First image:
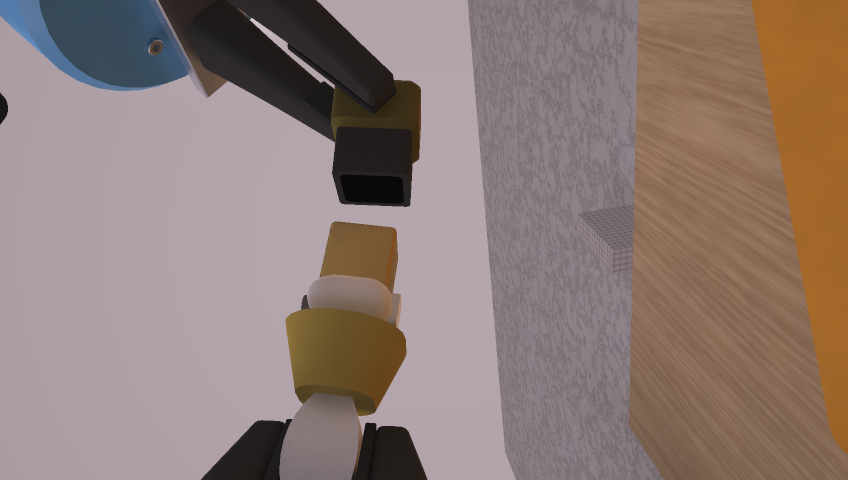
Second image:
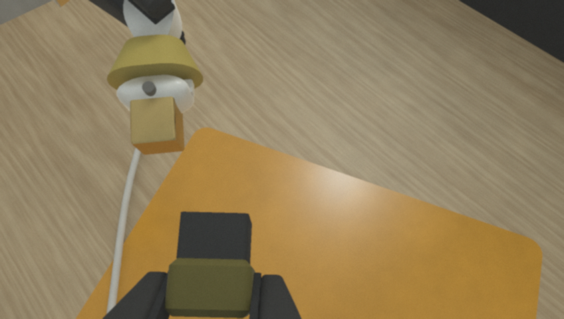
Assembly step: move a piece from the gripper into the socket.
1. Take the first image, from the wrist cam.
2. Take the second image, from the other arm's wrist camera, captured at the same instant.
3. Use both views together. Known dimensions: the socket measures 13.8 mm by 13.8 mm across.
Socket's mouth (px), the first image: (372, 189)
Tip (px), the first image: (366, 239)
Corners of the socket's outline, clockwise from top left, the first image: (338, 174), (402, 176), (404, 204), (345, 201)
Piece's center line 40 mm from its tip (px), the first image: (325, 457)
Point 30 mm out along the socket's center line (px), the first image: (362, 318)
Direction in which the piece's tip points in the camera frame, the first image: [0.12, -0.86, 0.49]
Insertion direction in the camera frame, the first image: [0.04, -0.92, 0.38]
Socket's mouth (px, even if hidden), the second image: (218, 218)
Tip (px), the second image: (159, 147)
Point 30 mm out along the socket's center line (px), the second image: (225, 112)
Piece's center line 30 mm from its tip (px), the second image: (155, 49)
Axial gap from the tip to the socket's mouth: 19.6 mm
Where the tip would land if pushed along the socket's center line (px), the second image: (150, 217)
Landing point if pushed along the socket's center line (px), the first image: (373, 149)
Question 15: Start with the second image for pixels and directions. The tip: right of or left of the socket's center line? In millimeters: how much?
Left, 17.3 mm
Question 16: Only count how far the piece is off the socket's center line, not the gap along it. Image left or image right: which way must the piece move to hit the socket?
Image right
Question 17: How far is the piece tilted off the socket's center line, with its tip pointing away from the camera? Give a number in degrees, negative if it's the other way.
+3
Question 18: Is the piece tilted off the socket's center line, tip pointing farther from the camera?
Yes
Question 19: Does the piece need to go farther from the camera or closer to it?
Closer to the camera, by 5.3 mm.
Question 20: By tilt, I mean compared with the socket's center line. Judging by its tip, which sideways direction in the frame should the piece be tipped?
Left
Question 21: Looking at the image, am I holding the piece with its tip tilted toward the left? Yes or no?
No
